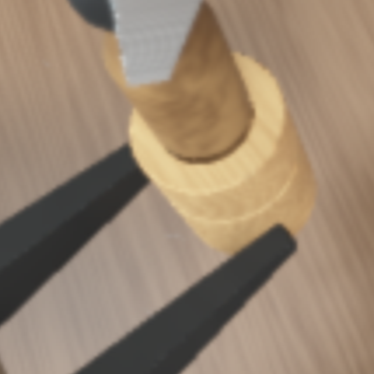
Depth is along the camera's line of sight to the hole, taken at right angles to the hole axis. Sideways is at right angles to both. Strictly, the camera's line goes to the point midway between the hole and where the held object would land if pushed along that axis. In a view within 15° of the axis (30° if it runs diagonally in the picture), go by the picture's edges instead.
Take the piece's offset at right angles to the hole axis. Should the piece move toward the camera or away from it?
away
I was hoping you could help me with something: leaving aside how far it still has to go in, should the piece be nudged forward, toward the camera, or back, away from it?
back
